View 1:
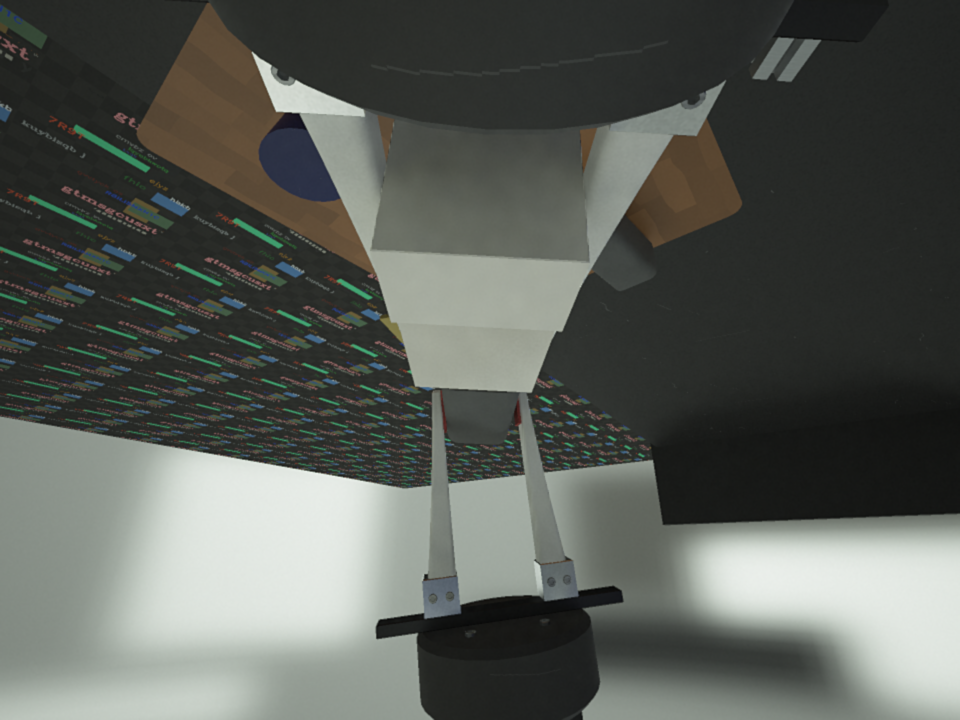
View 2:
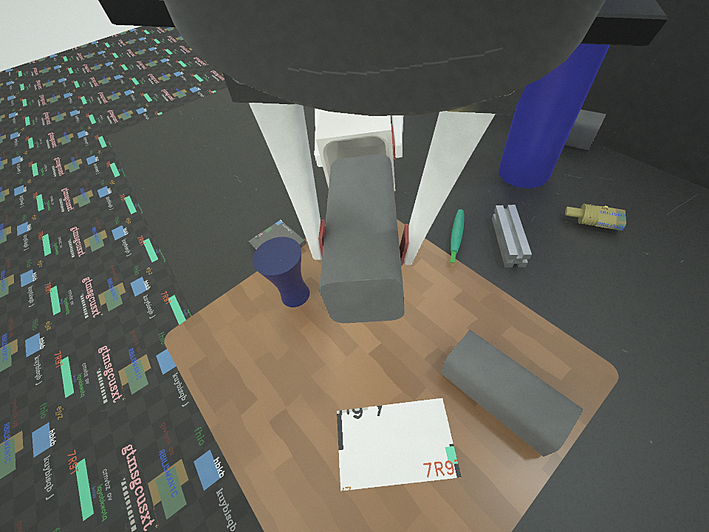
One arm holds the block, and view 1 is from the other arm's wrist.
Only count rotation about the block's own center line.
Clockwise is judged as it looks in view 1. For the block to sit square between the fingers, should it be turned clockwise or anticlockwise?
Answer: anticlockwise
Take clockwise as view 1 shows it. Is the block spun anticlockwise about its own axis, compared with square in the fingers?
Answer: no
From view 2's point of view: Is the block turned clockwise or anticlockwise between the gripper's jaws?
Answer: anticlockwise
